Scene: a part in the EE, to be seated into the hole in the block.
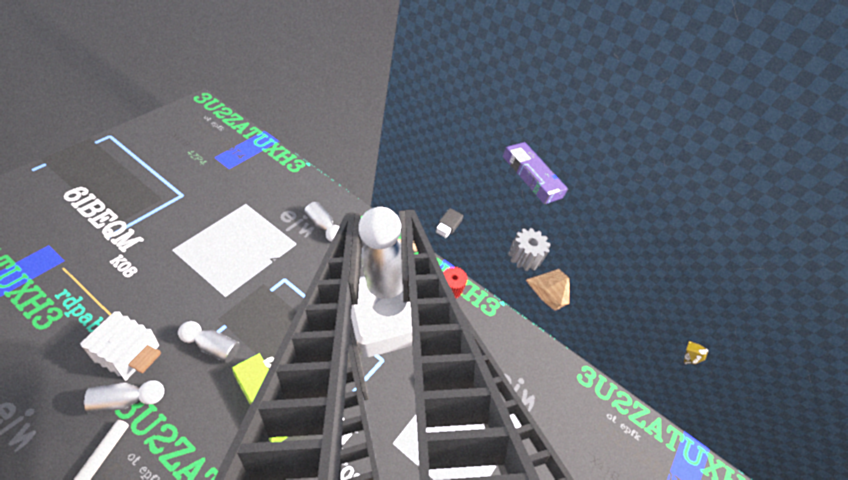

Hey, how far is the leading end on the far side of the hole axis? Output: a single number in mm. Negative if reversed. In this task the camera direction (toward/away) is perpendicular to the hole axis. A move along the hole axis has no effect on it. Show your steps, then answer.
Leading end at (386, 281), hole at (388, 300)
Gap along the axis ≈ 19.0 mm
Pushed straight in, it lands at (388, 304)
Its miss has a component of 4.6 px nearer to the camera
Scale that way ≈ 2.02 px/mm
Offset = 4.6 / 2.02 = 2.3 mm
=> -2.3

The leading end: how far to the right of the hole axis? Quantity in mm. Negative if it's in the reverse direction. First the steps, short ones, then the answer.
Leading end at (386, 281), hole at (388, 300)
Gap along the axis ≈ 19.0 mm
Pushed straight in, it lands at (388, 304)
Its miss has a component of 0.7 px to the left
Scale that way ≈ 2.31 px/mm
Offset = 0.7 / 2.31 = 0.3 mm
=> -0.3
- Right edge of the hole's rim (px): (407, 297)
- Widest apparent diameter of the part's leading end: 38 px
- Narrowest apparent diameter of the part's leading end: 32 px
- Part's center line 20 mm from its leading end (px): (382, 253)
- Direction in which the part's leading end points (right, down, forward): [0.00, 0.59, 0.80]
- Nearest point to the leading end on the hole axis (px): (386, 277)
